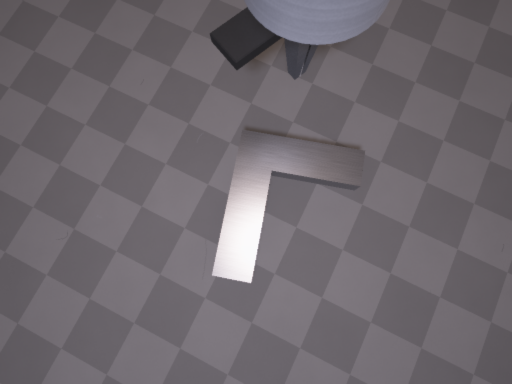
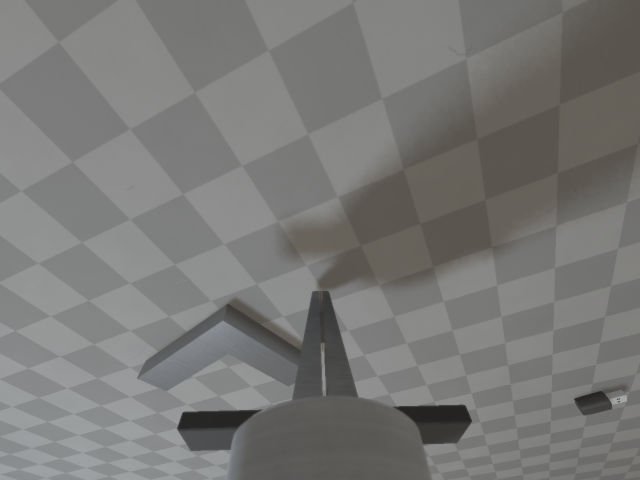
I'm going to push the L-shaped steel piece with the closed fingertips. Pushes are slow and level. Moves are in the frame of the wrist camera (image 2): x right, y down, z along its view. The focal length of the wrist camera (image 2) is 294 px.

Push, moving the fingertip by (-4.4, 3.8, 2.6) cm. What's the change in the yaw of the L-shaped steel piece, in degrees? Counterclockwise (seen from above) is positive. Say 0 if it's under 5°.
-8

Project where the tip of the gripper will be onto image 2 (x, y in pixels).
(247, 348)
